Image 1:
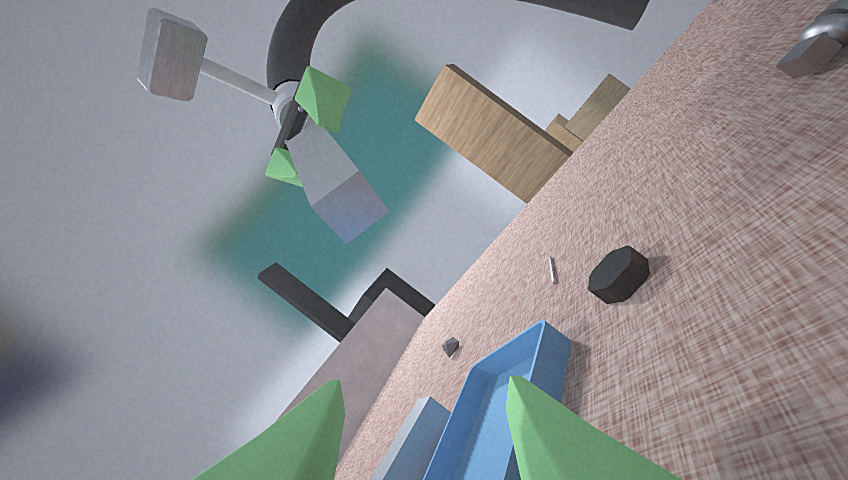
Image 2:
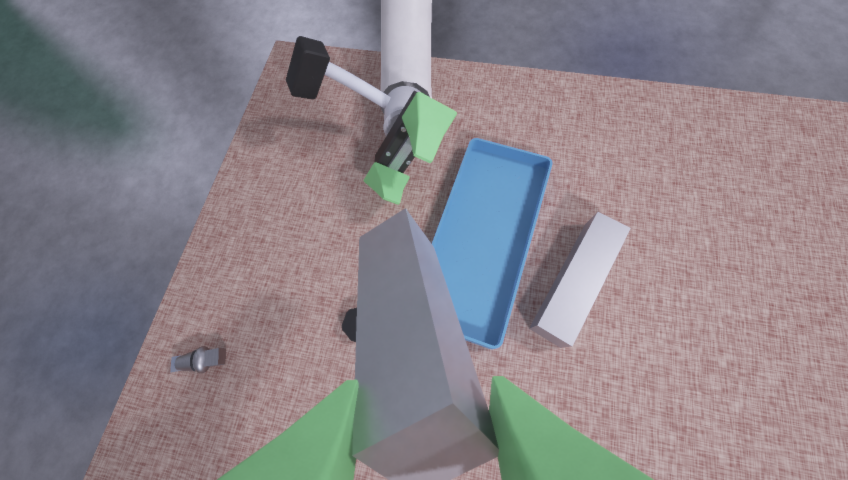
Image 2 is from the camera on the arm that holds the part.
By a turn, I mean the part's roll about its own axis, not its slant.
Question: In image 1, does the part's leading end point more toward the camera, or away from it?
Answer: Toward
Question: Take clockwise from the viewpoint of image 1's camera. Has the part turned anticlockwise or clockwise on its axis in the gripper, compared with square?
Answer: Clockwise
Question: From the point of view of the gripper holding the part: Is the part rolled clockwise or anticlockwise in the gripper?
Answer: Anticlockwise
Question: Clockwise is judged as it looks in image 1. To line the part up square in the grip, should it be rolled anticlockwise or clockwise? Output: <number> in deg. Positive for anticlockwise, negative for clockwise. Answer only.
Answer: +31
